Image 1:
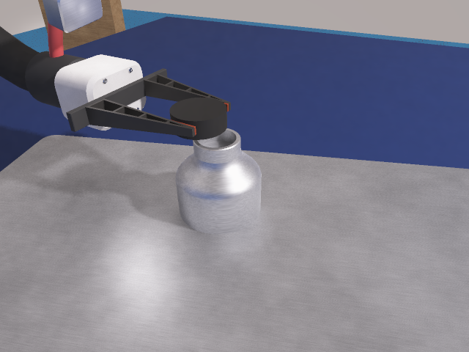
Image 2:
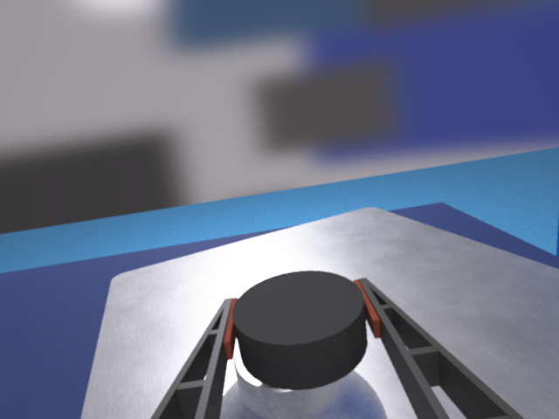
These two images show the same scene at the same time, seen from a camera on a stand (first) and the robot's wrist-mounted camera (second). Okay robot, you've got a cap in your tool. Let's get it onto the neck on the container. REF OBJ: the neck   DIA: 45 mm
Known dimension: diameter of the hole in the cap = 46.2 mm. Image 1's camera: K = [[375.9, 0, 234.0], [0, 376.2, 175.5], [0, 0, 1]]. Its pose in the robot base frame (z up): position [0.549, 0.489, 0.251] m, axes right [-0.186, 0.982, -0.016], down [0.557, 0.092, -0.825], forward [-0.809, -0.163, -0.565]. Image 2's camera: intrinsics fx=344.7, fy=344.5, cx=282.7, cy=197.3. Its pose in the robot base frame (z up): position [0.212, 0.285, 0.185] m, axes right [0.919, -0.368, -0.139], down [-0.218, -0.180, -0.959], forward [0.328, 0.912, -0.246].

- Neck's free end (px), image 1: (216, 137)
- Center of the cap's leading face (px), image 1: (199, 126)
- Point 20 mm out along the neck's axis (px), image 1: (215, 118)
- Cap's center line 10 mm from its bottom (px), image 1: (198, 116)
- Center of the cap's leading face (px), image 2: (302, 340)
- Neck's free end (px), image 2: (283, 350)
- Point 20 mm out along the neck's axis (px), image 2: (277, 310)
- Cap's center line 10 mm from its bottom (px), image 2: (299, 318)
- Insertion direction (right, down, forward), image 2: [0.14, 0.96, 0.25]
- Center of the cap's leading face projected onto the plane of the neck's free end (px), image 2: (306, 367)
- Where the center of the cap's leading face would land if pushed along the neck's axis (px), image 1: (200, 138)
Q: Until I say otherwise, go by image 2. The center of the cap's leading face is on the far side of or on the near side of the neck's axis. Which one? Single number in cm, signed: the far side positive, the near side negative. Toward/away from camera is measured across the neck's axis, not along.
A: -1.25
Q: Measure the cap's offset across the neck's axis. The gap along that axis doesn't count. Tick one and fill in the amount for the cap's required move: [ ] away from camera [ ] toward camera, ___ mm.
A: Away from camera, 12.5 mm
